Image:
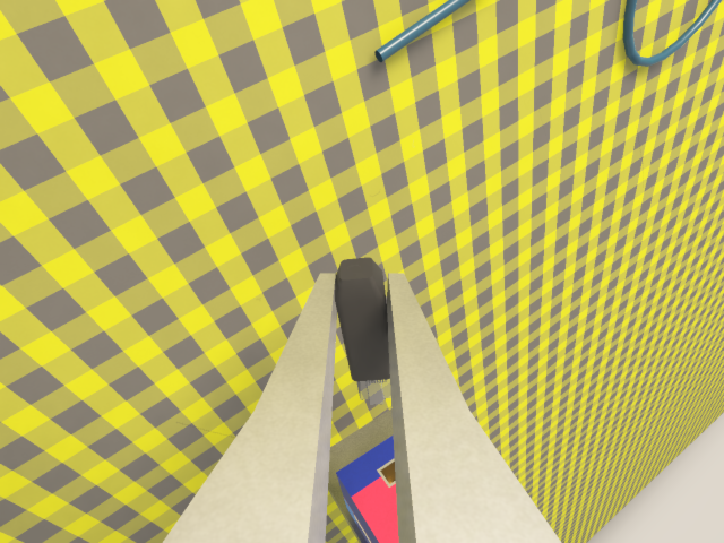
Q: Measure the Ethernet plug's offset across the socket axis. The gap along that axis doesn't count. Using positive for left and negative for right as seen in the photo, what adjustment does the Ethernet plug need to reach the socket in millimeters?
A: -3.1 mm
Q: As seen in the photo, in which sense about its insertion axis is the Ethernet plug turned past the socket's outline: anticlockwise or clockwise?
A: clockwise
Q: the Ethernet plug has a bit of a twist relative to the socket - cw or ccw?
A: cw
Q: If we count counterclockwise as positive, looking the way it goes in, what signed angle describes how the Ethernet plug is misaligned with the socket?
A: -31.8°
